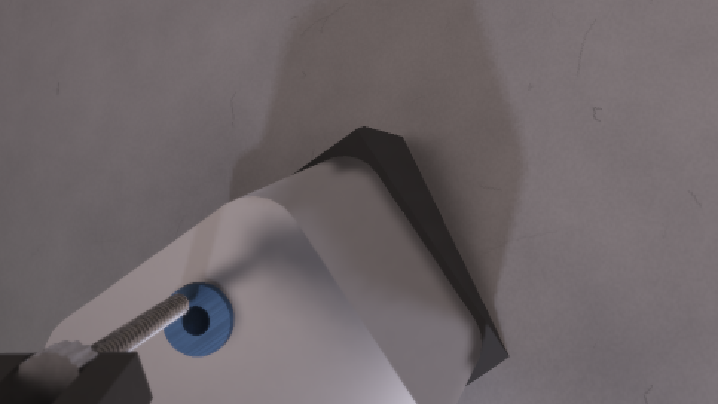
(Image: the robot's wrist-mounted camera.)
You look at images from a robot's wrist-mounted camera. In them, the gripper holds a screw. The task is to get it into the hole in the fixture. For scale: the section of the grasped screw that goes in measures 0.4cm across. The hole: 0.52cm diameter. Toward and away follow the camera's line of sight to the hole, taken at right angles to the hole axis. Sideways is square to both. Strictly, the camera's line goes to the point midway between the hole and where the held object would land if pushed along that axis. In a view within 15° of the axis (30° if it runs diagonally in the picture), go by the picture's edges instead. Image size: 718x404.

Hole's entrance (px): [195, 320]
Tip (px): [178, 304]
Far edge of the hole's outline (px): [184, 328]
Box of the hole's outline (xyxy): [181, 306, 209, 335]
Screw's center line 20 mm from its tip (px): [101, 354]
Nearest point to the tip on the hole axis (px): [188, 325]
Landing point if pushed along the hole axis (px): [185, 300]
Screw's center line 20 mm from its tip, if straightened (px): [86, 359]
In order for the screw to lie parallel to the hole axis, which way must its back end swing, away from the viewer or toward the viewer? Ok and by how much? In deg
7° away
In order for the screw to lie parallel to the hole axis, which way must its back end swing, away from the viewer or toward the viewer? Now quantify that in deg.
7° away
